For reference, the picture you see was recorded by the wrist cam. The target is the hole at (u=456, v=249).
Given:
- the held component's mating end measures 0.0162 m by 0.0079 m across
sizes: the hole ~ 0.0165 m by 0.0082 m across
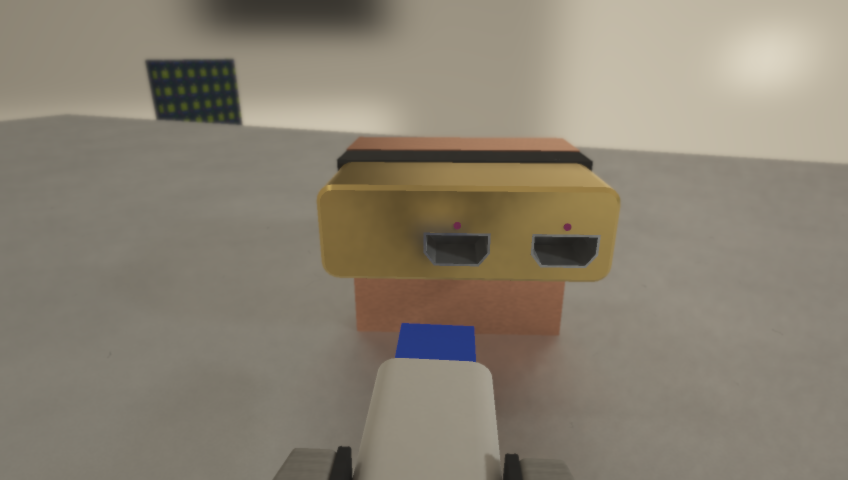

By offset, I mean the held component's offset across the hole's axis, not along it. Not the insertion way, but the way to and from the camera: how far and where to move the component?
11.0 mm closer to the camera
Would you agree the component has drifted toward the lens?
No
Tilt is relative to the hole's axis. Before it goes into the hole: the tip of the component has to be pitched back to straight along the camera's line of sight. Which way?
Away from the lens
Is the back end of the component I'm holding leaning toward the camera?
No.
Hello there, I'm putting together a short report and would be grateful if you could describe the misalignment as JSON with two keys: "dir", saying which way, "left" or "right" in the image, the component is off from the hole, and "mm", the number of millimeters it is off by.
{"dir": "left", "mm": 4.9}
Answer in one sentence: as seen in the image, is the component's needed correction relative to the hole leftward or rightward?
Its needed correction is rightward.
